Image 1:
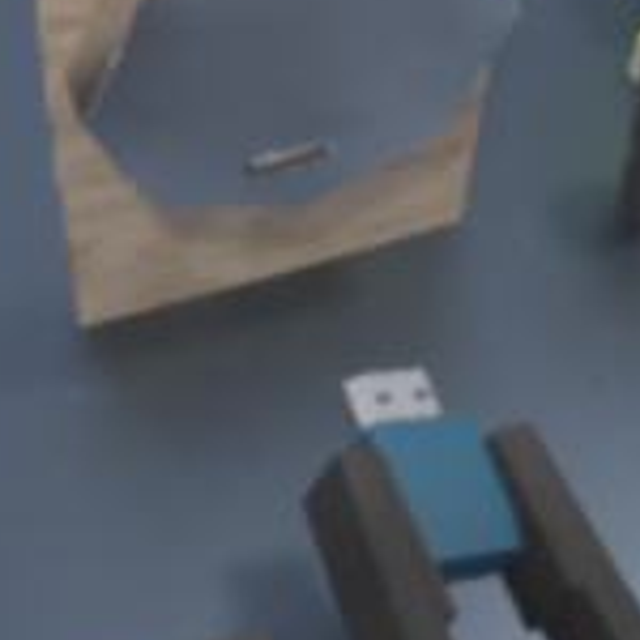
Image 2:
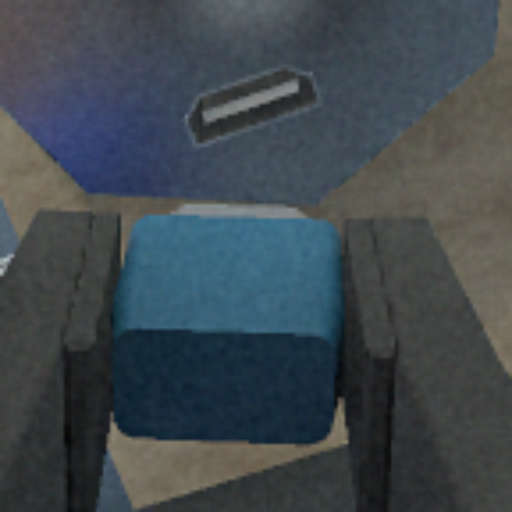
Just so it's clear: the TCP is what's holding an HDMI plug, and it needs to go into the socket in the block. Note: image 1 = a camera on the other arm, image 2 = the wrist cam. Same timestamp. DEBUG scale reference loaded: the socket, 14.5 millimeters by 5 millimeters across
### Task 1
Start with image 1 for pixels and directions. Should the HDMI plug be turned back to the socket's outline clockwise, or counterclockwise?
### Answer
counterclockwise
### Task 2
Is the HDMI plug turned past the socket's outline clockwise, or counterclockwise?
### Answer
clockwise
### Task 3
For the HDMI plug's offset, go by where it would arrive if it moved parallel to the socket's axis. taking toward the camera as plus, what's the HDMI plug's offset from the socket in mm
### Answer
+1.0 mm
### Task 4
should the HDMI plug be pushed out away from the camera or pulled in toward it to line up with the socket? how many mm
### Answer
pushed out away from the camera, 1.0 mm
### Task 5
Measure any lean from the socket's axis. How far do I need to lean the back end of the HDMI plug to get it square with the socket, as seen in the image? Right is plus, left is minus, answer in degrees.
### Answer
2.0°
